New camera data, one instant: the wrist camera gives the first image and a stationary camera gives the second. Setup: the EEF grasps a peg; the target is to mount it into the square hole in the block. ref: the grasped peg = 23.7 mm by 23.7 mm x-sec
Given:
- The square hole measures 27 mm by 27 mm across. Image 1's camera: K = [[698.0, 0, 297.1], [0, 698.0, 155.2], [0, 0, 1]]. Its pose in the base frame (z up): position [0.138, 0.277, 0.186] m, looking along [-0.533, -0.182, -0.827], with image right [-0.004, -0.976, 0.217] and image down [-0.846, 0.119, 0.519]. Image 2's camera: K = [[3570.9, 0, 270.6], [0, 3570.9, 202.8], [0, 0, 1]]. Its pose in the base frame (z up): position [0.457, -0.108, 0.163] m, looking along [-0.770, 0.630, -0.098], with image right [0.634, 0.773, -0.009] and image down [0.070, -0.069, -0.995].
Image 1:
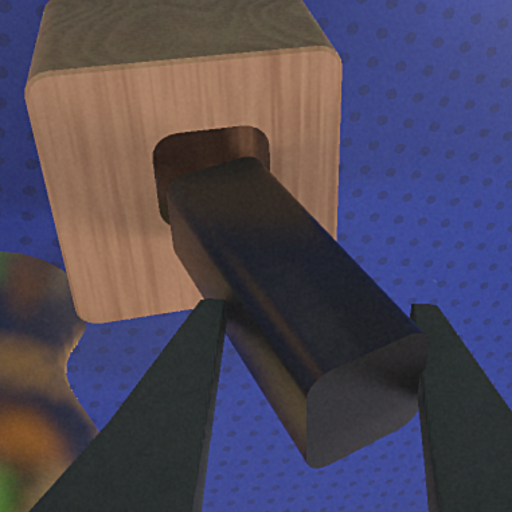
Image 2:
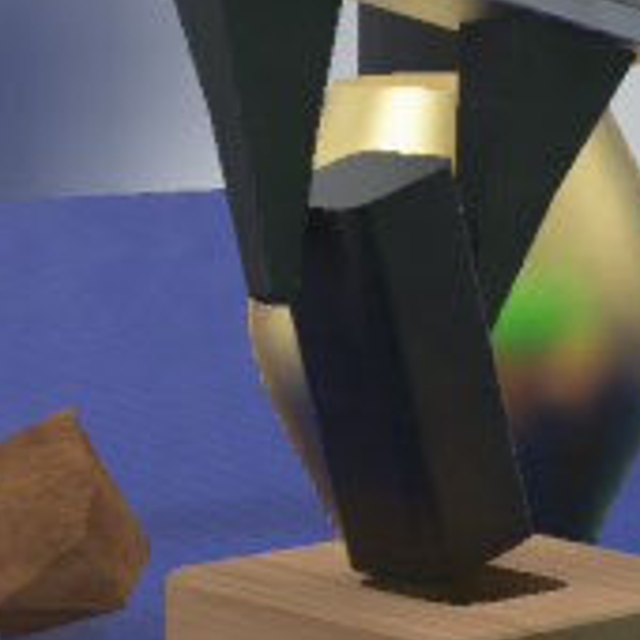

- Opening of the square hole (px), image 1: [213, 178]
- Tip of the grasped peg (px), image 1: [218, 208]
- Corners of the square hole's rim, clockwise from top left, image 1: [149, 136], [268, 122], [271, 217], [162, 232]
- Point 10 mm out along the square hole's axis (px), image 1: [219, 203]
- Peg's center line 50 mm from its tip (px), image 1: [328, 350]
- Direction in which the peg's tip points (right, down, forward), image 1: [-0.48, -0.46, 0.75]
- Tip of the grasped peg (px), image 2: [441, 549]
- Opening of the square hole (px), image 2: [463, 583]
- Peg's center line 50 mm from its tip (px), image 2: [374, 256]
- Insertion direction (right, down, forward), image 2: [0.01, 1.00, 0.10]
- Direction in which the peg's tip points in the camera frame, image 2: [0.22, 0.94, 0.28]
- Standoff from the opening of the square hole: 4.8 mm
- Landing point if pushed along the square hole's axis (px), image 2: [441, 578]
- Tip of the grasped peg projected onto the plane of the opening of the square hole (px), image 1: [215, 196]
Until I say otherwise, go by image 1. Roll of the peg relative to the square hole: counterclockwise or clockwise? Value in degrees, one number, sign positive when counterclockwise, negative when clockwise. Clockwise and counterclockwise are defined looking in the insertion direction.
0
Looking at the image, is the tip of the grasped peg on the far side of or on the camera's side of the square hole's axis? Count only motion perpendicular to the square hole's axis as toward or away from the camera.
Far side
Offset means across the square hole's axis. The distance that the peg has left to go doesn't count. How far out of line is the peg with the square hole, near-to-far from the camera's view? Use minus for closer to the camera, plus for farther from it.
+5.1 mm
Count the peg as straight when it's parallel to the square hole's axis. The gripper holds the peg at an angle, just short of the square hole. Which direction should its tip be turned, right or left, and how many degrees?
Right, 16 degrees
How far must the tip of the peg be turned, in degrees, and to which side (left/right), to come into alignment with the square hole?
16 degrees, right
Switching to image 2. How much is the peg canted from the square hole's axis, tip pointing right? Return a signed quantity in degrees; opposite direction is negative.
+12
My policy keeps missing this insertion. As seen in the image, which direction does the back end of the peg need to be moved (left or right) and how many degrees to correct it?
Right, 12 degrees
